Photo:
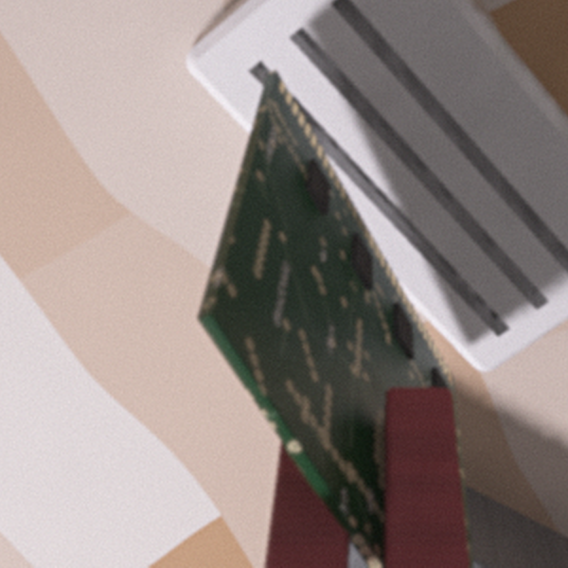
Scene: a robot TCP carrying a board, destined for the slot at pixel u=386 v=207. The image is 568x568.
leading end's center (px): (367, 235)
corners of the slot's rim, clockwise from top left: (248, 71), (261, 60), (510, 328), (498, 337)
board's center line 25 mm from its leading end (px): (365, 327)
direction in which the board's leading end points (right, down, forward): [-0.01, -0.40, 0.91]
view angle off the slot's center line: 27°
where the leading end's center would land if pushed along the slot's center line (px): (367, 218)
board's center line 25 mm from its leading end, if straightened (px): (366, 321)
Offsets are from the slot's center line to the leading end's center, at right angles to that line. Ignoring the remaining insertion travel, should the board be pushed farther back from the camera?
No.
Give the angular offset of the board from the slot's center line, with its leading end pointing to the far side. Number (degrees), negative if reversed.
-2
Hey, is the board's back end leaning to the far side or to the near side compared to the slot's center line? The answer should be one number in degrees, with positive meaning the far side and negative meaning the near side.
+2
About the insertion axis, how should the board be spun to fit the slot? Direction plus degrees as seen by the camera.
CCW 13°
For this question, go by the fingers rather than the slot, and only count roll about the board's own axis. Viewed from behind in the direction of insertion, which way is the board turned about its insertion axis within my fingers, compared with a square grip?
Anticlockwise
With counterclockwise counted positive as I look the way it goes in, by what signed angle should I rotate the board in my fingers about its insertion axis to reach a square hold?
-27°
